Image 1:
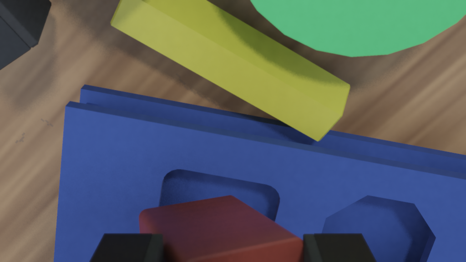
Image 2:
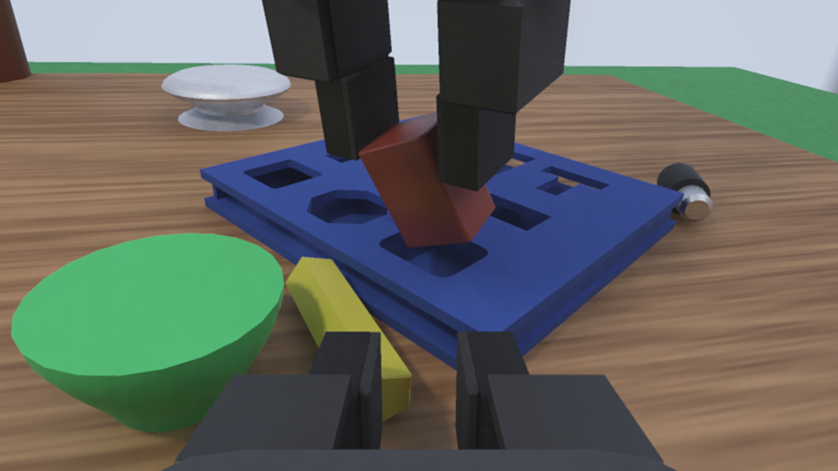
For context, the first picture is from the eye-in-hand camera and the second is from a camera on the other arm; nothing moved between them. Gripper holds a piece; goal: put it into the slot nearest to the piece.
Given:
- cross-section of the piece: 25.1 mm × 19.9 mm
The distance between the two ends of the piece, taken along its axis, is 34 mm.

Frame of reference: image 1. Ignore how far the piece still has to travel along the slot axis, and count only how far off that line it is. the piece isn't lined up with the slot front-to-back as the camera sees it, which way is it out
back, away from the camera

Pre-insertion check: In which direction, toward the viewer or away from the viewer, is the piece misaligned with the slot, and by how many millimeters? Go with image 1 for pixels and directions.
Away from the viewer, 1.3 mm

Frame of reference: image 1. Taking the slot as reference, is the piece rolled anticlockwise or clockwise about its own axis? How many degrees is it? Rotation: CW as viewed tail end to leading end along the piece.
11° anticlockwise

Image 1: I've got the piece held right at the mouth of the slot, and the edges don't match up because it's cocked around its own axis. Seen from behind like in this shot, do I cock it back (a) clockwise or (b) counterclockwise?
a

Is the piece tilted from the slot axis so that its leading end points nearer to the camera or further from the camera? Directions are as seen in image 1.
Further

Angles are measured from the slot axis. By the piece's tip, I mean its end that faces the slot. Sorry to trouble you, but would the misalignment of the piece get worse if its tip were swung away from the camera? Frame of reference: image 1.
Yes

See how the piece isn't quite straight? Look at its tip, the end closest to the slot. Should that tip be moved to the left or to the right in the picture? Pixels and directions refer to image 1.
Right

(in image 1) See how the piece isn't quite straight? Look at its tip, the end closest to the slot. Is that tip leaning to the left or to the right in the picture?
Left
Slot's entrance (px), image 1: (215, 219)
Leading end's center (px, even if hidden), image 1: (190, 240)
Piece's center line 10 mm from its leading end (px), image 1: (204, 253)
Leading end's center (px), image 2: (451, 227)
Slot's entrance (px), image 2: (433, 247)
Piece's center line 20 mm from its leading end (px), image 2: (424, 173)
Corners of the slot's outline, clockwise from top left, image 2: (373, 243), (425, 220), (493, 252), (443, 280)
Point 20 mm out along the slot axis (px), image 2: (437, 191)
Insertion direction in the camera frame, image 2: [-0.05, 0.88, 0.47]
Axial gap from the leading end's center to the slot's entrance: 9.0 mm
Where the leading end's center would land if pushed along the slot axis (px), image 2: (449, 252)
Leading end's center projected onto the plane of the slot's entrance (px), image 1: (194, 220)

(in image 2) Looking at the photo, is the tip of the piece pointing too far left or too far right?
It's pointing too far right.
